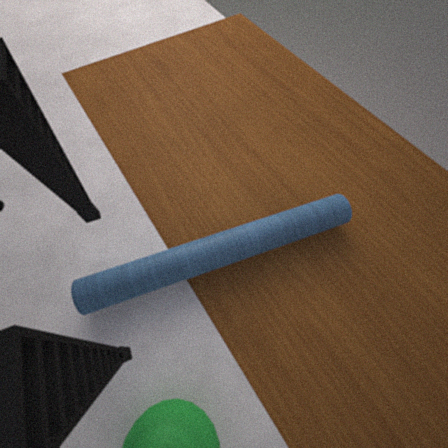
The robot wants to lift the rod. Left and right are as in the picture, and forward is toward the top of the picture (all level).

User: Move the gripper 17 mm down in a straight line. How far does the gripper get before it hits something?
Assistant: All the way
